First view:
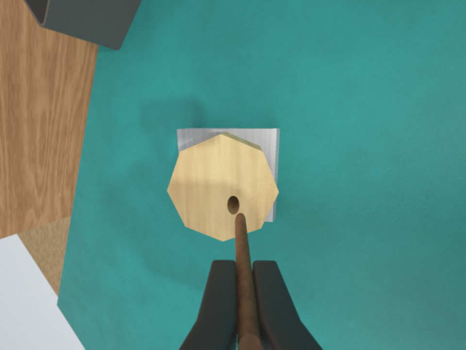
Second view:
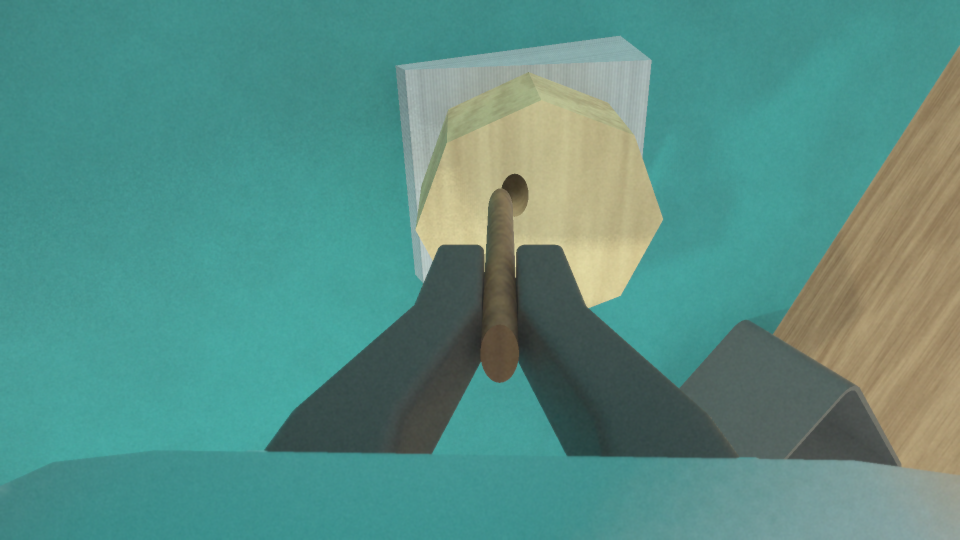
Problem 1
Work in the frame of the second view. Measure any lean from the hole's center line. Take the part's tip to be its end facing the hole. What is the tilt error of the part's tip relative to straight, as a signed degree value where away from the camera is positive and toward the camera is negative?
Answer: +3°
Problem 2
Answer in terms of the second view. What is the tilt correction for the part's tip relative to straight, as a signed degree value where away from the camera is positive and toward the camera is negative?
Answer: -3°
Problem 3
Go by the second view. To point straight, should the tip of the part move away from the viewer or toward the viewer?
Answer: toward
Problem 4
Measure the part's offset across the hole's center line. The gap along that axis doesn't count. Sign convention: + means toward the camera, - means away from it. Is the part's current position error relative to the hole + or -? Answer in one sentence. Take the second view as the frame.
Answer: The error is +.
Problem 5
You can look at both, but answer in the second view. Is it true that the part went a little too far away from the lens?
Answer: No
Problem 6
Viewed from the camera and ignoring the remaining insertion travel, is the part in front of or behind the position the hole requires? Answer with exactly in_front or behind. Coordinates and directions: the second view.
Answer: in_front
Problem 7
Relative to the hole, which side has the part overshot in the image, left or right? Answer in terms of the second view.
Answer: Left
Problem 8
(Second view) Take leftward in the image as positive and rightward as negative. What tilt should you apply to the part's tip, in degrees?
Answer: 3°
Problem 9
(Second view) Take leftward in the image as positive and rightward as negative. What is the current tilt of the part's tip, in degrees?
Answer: -3°
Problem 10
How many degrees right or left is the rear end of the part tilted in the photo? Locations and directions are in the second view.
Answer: 3° left.
